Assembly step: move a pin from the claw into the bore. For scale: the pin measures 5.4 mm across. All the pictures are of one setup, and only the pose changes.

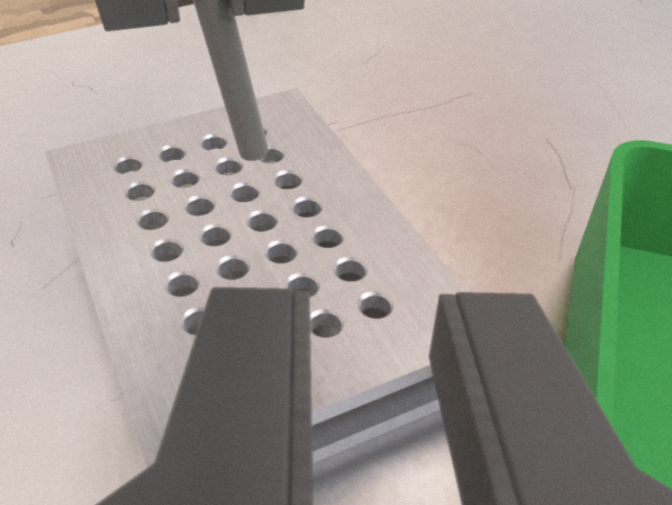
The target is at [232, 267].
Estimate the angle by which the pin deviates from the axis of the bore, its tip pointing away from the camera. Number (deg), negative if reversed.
5
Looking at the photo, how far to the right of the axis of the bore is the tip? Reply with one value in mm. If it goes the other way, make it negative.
7
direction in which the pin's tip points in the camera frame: [0.13, 0.61, 0.78]

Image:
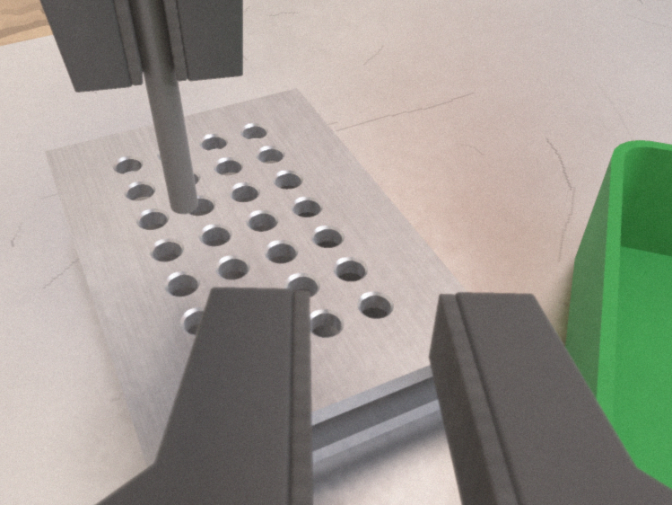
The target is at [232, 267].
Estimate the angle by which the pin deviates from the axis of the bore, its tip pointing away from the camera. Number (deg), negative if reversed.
0
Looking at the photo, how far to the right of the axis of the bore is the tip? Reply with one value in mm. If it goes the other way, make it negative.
-8
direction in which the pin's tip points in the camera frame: [0.00, 0.70, 0.72]

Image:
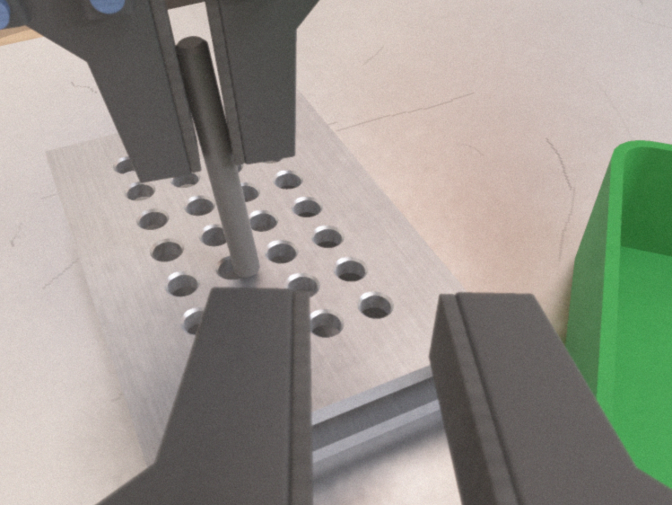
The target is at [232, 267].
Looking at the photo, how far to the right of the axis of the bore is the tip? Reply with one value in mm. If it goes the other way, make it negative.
3
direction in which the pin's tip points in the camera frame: [0.10, 0.69, 0.71]

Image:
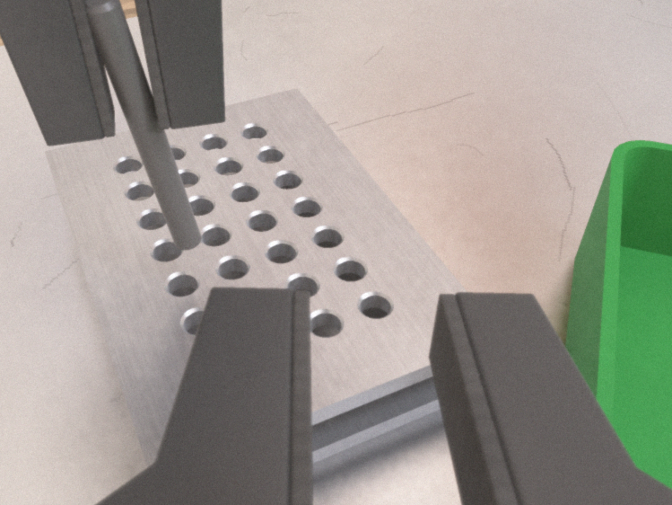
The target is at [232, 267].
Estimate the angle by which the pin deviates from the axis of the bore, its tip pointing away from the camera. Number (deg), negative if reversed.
2
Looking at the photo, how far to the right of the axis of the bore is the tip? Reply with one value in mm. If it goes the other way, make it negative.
-8
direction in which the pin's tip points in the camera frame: [0.11, 0.65, 0.75]
